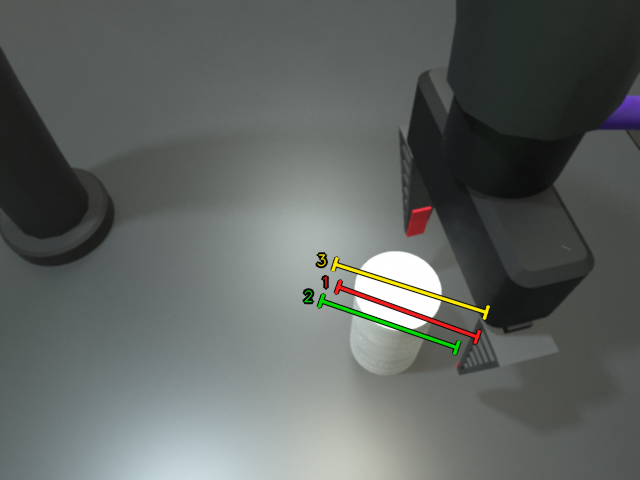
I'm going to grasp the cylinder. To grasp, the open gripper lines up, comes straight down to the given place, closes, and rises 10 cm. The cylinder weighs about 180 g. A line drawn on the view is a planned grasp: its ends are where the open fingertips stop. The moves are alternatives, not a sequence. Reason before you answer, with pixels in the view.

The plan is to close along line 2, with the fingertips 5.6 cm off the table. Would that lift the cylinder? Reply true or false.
Open fingertips: (321, 300) and (456, 347)
Way in: clear.
The fingers overlap it by 3.8 cm from their tips.
Width at the pads: 5.1 cm
Once gripped, the pads press on it about 5° from head-on.
Weight: about 180 g
Center of mass: (390, 318), 0.8 cm horizontally from the middle of where it's gripped
The pads can hold that.
Answer: true

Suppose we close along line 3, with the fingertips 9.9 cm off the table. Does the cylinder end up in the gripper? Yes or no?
Open fingertips: (334, 264) and (486, 312)
Way in: clear.
Between the pads: nothing. They close 0.5 cm short of it.
Answer: No
